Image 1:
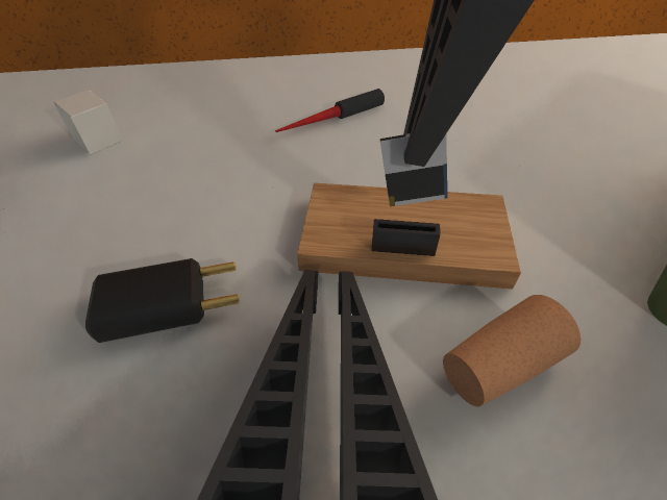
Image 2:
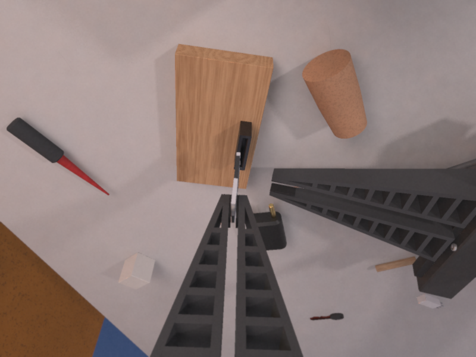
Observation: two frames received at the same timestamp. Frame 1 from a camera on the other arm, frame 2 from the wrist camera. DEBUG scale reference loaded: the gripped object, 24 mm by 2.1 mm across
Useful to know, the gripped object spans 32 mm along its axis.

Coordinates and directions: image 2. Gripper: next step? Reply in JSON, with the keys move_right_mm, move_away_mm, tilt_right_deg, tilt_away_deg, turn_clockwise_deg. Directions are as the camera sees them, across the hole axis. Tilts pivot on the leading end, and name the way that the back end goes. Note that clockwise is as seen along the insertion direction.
{"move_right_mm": 2.2, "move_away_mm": 3.5, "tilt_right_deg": 2, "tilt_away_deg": -11, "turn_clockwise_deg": 6}
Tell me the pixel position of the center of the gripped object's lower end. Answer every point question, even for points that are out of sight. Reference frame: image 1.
(418, 201)
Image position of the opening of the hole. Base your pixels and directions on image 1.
(406, 226)
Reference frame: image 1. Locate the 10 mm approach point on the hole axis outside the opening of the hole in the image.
(409, 210)
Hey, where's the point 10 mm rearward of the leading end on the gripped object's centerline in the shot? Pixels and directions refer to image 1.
(416, 182)
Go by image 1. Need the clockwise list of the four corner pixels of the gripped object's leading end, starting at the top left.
(389, 203), (446, 195), (447, 198), (389, 207)
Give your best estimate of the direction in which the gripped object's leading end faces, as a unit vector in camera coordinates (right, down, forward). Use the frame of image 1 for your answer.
[0.21, 0.69, 0.69]
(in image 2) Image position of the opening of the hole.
(242, 153)
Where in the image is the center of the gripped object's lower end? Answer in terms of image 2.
(238, 164)
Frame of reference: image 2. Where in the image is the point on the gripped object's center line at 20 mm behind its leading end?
(235, 194)
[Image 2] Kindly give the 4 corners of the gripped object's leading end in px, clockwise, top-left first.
(236, 152), (240, 152), (239, 175), (236, 175)
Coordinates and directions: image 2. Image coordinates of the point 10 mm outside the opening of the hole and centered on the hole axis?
(241, 165)
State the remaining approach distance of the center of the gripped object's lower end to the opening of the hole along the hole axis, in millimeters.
13 mm
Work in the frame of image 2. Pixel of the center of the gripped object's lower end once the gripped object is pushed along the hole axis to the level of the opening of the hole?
(239, 149)
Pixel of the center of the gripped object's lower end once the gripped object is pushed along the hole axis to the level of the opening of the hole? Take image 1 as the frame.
(414, 223)
